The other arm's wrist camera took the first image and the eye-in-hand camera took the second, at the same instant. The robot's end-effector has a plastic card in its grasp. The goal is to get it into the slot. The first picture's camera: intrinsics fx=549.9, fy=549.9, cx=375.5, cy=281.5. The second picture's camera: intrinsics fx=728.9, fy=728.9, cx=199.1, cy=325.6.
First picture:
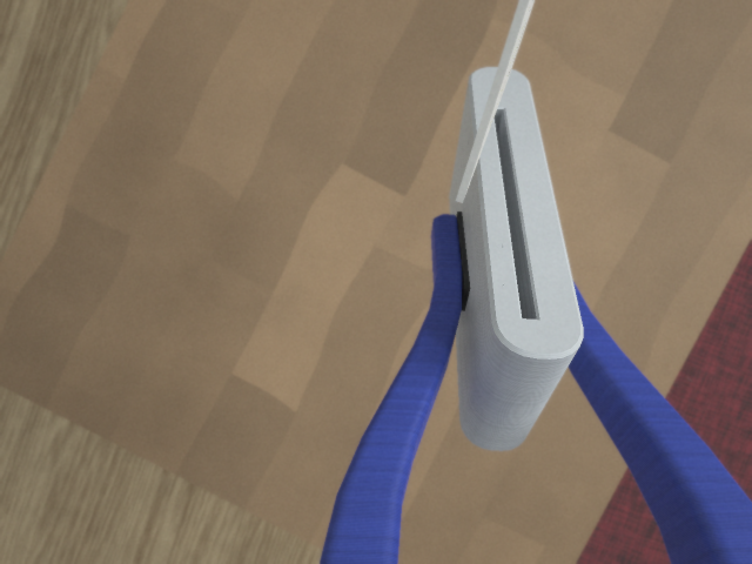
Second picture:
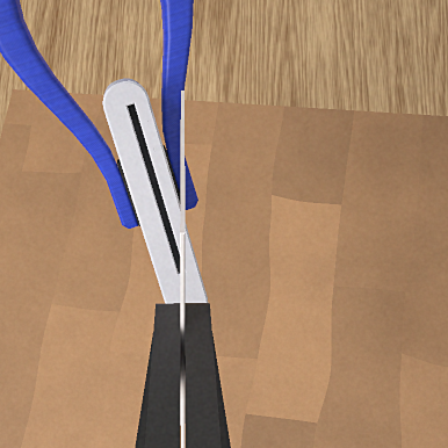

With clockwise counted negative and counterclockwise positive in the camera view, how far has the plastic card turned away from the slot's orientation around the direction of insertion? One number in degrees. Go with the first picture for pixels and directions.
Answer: -16°
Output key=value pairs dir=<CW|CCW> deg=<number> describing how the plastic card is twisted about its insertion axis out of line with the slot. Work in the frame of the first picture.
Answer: dir=CW deg=16
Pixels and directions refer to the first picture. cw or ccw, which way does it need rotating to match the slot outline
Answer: ccw
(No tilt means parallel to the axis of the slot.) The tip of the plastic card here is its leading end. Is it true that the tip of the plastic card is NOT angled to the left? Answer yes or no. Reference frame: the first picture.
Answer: no
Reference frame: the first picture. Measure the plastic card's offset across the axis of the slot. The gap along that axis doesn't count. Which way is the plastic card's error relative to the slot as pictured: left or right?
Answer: Left
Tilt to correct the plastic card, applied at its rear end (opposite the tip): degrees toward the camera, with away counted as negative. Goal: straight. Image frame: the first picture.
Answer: 14°
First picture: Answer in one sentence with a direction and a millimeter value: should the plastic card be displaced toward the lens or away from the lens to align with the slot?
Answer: It should be displaced 5 mm away from the lens.
